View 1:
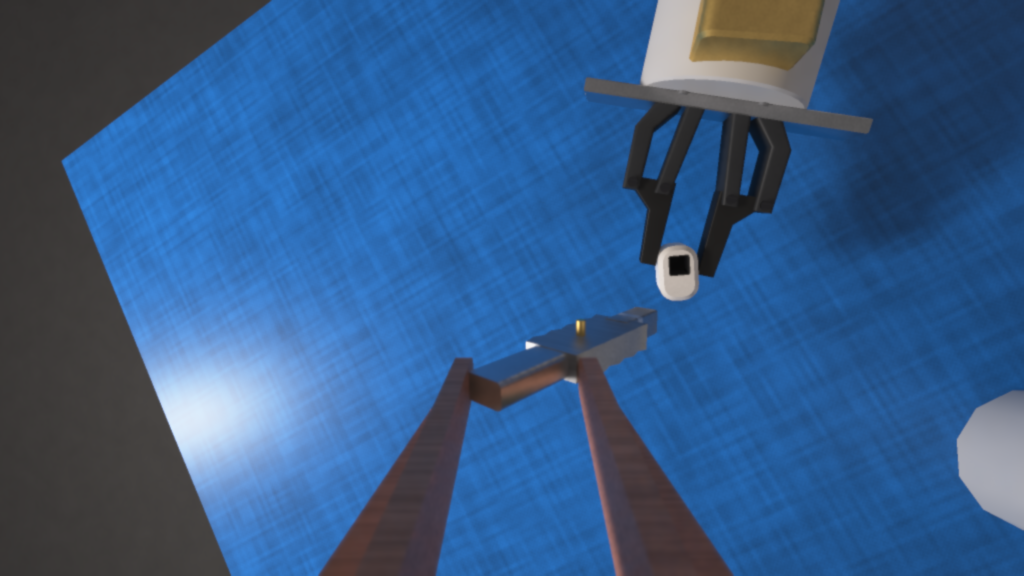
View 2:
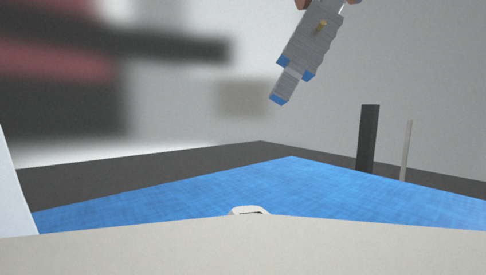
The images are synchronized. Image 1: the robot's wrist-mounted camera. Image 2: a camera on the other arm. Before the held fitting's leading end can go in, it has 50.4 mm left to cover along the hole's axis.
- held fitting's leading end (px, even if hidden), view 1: (647, 319)
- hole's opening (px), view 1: (679, 265)
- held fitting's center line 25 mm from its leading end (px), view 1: (611, 335)
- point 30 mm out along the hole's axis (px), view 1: (688, 274)
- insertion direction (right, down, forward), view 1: [0.20, -0.18, 0.96]
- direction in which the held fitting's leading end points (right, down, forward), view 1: [0.67, -0.17, 0.72]
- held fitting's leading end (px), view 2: (277, 100)
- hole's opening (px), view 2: (253, 215)
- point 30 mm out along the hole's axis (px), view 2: (251, 139)
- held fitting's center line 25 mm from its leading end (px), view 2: (299, 60)
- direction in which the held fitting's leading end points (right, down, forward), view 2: [-0.49, 0.86, -0.18]
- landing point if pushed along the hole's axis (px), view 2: (281, 203)
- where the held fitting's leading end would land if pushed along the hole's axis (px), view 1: (641, 295)
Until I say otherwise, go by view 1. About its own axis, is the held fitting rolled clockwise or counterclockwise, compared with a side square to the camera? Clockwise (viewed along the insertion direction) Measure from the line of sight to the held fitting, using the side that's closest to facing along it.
clockwise
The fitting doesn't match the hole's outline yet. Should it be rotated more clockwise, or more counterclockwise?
It should be rotated more counterclockwise.
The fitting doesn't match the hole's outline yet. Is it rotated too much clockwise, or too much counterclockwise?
It's rotated too much clockwise.
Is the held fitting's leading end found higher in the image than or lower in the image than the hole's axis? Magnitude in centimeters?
1.49 cm lower
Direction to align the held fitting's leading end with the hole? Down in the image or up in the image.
up
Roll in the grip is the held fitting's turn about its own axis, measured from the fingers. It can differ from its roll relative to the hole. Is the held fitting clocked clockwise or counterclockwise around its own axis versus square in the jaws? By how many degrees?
1° counterclockwise
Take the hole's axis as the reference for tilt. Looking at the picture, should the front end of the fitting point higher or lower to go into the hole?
lower
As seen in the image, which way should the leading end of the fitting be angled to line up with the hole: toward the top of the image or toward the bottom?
bottom
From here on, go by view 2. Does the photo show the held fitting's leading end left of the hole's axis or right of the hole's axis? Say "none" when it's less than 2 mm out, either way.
right
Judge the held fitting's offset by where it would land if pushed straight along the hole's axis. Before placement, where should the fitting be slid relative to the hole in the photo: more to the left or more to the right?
It should be slid more to the left.
